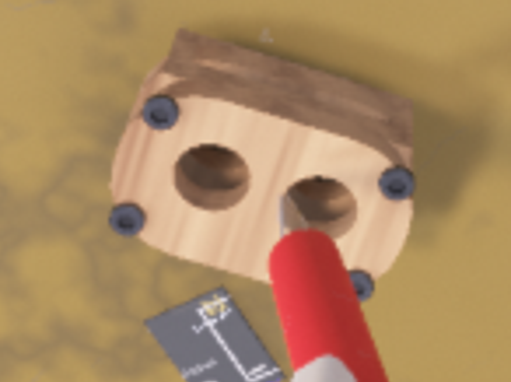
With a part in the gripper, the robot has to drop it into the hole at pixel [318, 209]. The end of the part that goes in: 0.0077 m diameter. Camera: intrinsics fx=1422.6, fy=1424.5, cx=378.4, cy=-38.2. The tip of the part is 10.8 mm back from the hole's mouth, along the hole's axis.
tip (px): (283, 196)

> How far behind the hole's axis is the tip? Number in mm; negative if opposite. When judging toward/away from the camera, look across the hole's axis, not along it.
-8.9

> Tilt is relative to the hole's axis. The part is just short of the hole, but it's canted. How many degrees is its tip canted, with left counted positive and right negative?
+11°

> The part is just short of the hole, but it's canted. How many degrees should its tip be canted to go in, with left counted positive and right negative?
-11°

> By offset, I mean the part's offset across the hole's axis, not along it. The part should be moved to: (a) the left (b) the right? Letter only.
b

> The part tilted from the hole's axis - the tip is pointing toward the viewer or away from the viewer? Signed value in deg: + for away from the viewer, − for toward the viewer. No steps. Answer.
11

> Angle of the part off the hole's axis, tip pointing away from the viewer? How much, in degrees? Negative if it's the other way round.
11
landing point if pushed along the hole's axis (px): (288, 164)
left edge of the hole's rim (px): (280, 204)
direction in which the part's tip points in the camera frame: [-0.19, -0.23, 0.95]
